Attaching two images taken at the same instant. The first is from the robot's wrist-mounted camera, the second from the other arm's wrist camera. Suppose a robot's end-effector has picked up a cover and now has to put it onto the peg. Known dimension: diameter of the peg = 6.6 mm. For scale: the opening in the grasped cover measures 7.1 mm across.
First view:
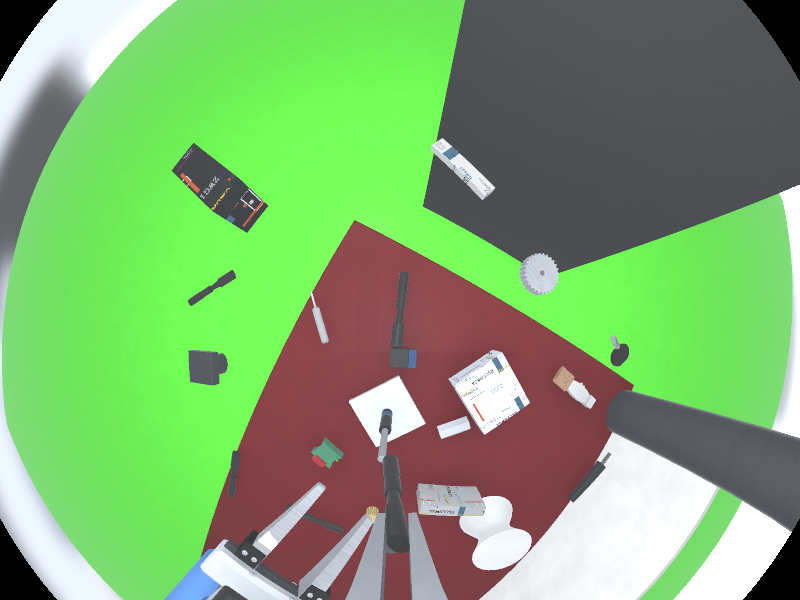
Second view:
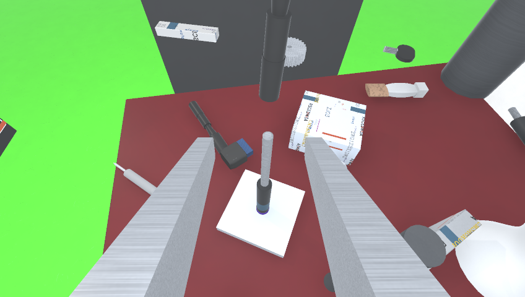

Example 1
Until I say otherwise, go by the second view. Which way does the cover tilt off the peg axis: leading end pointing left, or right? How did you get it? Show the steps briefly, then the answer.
Leading end at (268, 95)
30 mm back along its center line: (275, 45)
If it were straight, that would be at (272, 47)
The difference has a component of 3.0 px right
At about 2.19 px/mm, that's 3.0 / 2.19 = 1.4 mm
Its tail end leans asin(1.4 / 30) = 3° that way, so its leading end points left
Answer: Left
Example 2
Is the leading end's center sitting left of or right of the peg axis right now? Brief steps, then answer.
Leading end at (268, 95), peg at (268, 134)
Gap along the axis ≈ 19.7 mm
Pushed straight on, it lands at (267, 118)
Its miss has a component of 1.7 px left
Scale that way ≈ 1.65 px/mm
Offset = 1.7 / 1.65 = 1.0 mm
Answer: Left
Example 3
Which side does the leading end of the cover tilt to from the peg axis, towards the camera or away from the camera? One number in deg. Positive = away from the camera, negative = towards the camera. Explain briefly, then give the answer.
If it were straight, the cover would be seen about 46° from end-on
It's seen about 48° from end-on
Its tail end leans 48 - 46 = 2° away from the camera, so its leading end points towards the camera
Answer: -2
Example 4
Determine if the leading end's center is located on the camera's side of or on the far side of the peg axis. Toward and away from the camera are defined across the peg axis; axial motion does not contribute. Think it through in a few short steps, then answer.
The second view: leading end at (268, 95), peg at (268, 134)
The first view: leading end at (390, 460), peg at (381, 459)
Let g be the gap along the axis, d the offset away from the second view's camera, and s the offset to the right in the second view
s ≈ -1.0 mm
In the second view it looks 21.6 mm out along the axis: 0.6 g + 0.8 d = 21.6
In the first view it looks -0.1 mm out along the axis: 0.47 g - 0.71 d + 0.53 s = -0.1
Solving: g = 19.6 mm, d = 12.3 mm
Answer: Far side
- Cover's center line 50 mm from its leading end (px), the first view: (393, 499)
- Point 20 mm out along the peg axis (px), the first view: (380, 471)
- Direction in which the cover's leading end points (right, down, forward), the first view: [-0.07, 0.08, 0.99]
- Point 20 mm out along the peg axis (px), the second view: (269, 111)
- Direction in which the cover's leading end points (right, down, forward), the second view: [-0.07, 0.59, 0.81]
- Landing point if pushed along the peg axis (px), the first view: (391, 449)
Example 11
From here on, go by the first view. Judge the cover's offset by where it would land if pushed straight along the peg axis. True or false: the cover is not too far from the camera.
True
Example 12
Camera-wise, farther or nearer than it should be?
Nearer
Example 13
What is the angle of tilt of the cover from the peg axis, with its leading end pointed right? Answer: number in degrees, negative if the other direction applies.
-4
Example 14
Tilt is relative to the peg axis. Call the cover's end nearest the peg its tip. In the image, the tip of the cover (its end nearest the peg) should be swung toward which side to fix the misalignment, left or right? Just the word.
right
